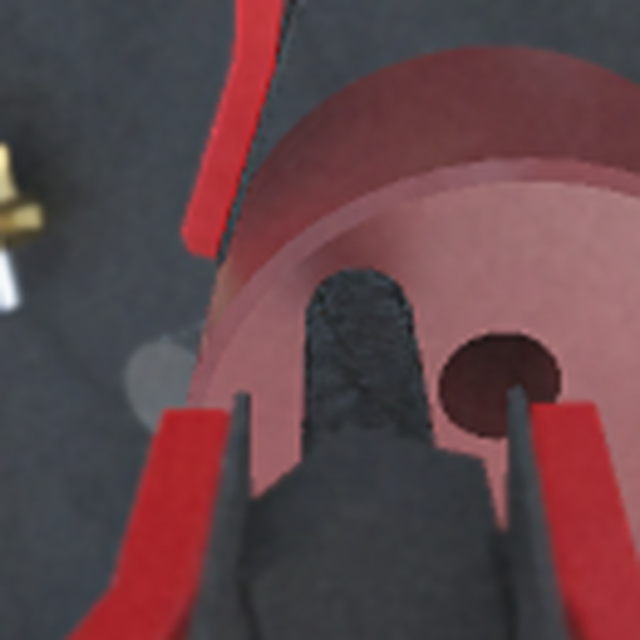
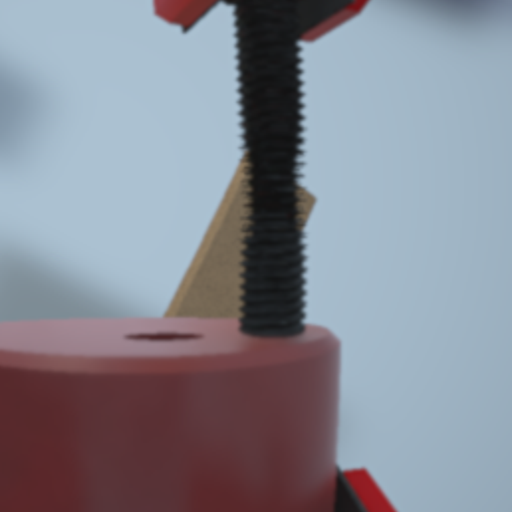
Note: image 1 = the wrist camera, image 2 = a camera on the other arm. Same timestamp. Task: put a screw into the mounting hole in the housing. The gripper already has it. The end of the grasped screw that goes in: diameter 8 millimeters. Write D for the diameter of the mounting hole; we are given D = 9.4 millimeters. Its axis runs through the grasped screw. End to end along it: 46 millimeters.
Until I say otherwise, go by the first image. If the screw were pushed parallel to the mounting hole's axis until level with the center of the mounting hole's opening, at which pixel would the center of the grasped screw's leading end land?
[358, 312]

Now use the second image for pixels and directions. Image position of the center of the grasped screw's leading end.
[272, 331]

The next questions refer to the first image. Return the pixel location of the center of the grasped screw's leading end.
[358, 315]

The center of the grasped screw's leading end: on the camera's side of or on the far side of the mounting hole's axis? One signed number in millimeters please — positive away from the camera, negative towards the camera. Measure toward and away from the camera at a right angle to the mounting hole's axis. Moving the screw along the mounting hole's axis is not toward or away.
-7.3

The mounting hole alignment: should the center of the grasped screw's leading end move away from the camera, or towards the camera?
Away

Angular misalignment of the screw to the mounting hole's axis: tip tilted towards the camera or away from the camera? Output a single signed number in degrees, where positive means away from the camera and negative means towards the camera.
7

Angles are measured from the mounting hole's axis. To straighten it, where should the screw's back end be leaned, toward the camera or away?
It should be leaned away from the camera.

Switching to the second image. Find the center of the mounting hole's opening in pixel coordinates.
[163, 336]

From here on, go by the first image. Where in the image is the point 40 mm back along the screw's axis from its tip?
[376, 559]

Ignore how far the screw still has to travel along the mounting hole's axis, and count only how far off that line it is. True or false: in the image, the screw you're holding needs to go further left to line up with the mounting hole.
False

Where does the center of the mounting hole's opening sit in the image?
[499, 386]

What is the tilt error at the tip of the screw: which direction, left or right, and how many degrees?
Left, 3°

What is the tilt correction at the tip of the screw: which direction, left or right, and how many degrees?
Right, 3°

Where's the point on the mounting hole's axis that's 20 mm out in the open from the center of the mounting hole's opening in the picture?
[520, 526]

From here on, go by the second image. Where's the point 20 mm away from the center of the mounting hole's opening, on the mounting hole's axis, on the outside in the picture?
[162, 165]

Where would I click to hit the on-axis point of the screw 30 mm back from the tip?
[269, 62]

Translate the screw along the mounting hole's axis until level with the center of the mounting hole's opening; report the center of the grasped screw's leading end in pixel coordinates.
[272, 336]
